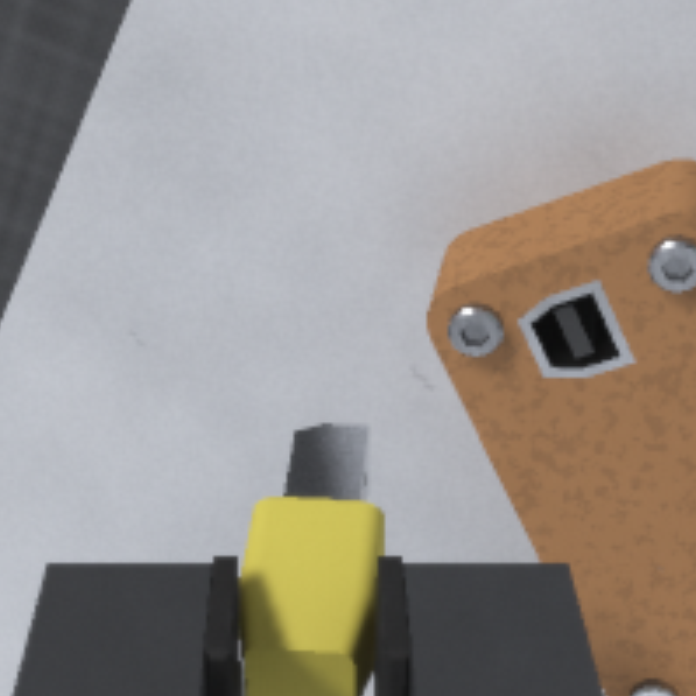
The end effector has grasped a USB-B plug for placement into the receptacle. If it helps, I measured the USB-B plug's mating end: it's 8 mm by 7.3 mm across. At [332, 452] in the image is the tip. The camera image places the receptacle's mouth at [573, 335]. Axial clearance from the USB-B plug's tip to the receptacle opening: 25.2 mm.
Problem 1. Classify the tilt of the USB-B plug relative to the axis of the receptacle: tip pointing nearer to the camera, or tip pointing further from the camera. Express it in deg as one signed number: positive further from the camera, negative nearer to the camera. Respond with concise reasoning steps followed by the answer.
If it were straight, the USB-B plug would be seen about 35° from end-on
It's seen about 43° from end-on
Its tail end leans 43 - 35 = 8° further from the camera, so its tip points nearer to the camera
Answer: -8
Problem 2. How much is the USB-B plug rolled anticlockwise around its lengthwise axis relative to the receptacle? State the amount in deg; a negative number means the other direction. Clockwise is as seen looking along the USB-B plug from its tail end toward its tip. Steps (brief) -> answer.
Across its tip, its midline runs from [296, 450] to [369, 454]
Matched to the receptacle, that would run from [300, 462] to [365, 442]
So it's rolled about 26° clockwise
Answer: -26
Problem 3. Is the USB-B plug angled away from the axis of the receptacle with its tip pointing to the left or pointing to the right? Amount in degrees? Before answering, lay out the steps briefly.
Tip at [332, 452]
20 mm back along its center line: [311, 603]
If it were straight, that would be at [290, 574]
The difference has a component of 25.1 px to the right
At about 11.19 px/mm, that's 25.1 / 11.19 = 2.2 mm
Its tail end leans asin(2.2 / 20) = 6° that way, so its tip points to the left
Answer: left, 6°
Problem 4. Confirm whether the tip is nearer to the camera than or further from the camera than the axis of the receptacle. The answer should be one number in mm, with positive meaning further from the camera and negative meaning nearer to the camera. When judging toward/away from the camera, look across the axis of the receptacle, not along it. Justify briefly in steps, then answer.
Tip at [332, 452], receptacle at [573, 335]
Gap along the axis ≈ 25.2 mm
Pushed straight in, it lands at [373, 331]
Its miss has a component of 41.0 px further from the camera
Scale that way ≈ 7.84 px/mm
Offset = 41.0 / 7.84 = 5.2 mm
Answer: 5.2
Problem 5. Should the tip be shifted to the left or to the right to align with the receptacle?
right
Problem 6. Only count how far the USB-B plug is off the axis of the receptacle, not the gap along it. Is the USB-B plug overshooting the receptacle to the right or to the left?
left
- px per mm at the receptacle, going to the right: 9.2
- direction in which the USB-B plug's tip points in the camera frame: [0.11, -0.61, 0.79]
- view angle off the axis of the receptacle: 29°
